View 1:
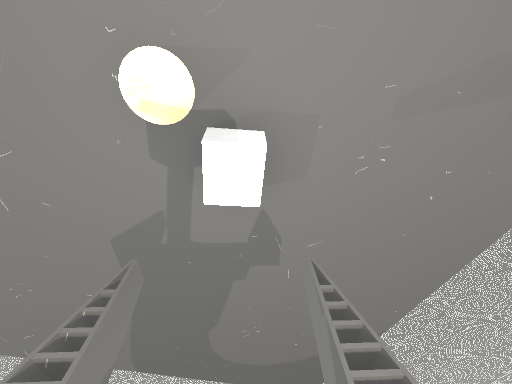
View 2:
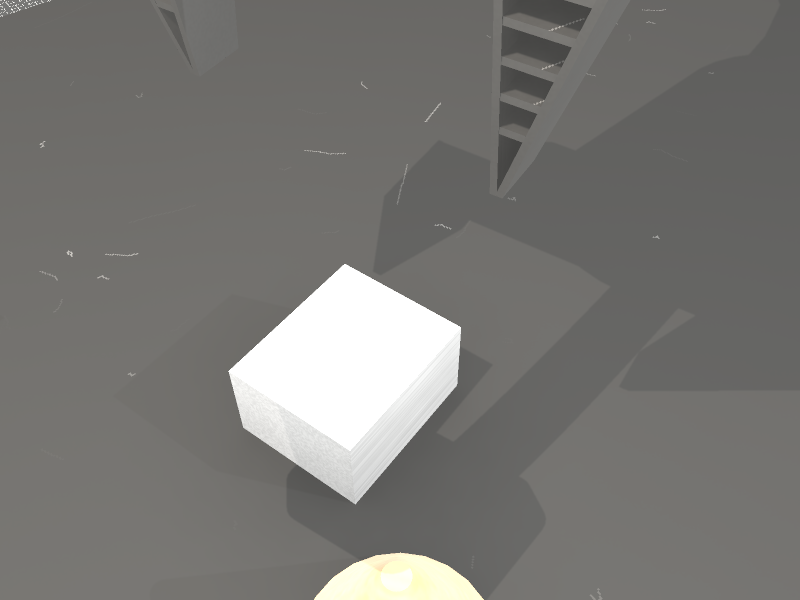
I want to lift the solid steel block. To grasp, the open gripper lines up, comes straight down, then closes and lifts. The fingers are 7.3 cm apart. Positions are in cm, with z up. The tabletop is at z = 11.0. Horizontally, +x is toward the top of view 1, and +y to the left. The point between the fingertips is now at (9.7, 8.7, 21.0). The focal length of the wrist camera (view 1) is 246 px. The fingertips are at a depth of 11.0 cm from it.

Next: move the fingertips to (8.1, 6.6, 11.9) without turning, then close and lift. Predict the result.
A finger hits the solid steel block on the way in.

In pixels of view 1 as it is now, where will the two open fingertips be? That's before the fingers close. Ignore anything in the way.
(214, 190) and (305, 189)
